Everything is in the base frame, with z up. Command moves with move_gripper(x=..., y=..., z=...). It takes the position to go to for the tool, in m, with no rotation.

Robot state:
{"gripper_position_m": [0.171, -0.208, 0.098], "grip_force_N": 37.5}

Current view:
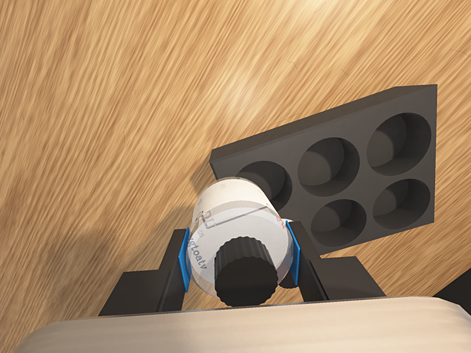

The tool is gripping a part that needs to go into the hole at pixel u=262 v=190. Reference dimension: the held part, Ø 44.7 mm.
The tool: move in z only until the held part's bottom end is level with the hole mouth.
move_gripper(x=0.171, y=-0.208, z=0.067)

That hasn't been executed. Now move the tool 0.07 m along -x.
move_gripper(x=0.101, y=-0.208, z=0.098)
